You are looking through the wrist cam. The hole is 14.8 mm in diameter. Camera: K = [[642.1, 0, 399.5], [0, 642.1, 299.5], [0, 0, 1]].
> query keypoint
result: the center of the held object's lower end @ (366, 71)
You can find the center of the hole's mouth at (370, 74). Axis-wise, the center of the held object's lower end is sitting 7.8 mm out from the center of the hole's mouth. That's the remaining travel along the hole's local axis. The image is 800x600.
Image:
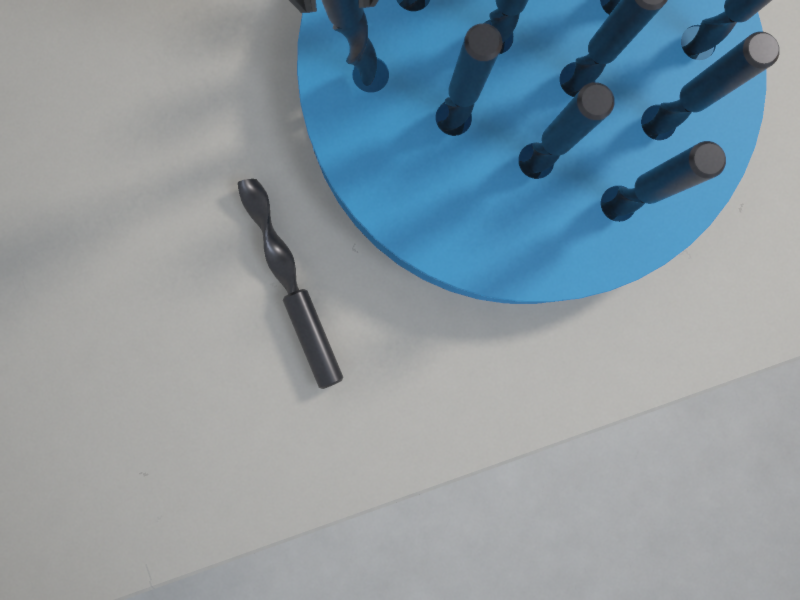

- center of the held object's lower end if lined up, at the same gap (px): (370, 66)
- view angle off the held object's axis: 21.0 deg
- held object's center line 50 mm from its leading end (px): (346, 13)

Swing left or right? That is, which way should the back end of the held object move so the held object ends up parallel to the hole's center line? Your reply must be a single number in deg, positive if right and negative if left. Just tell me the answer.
6.4

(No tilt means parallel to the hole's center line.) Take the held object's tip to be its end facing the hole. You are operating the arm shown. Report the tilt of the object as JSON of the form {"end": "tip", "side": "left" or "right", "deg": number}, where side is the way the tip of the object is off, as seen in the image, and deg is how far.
{"end": "tip", "side": "right", "deg": 6.4}
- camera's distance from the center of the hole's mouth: 27.2 cm

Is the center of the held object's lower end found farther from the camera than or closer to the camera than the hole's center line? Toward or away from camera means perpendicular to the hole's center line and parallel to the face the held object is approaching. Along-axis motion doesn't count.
closer
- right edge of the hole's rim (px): (389, 74)
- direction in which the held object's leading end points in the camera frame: [0.07, 0.01, 1.00]
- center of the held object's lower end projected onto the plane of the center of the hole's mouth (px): (366, 79)
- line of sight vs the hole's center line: 21.5 deg

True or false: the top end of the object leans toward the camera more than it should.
True
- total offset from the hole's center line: 3 mm
